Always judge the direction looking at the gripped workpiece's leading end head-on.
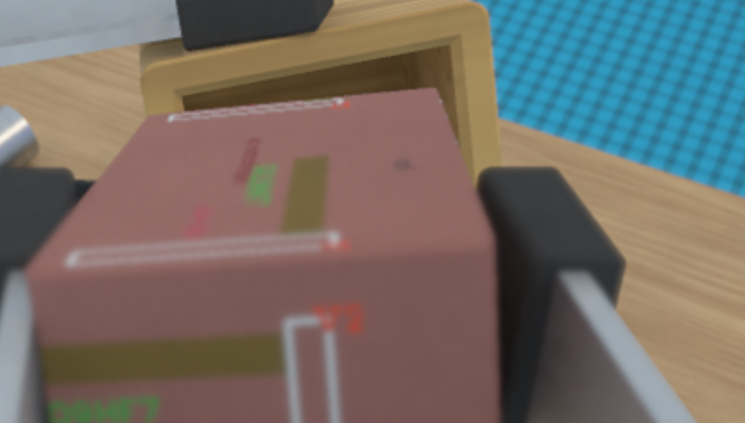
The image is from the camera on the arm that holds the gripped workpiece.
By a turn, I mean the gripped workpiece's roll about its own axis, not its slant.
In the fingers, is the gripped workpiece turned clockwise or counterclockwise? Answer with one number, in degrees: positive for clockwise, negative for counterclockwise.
7
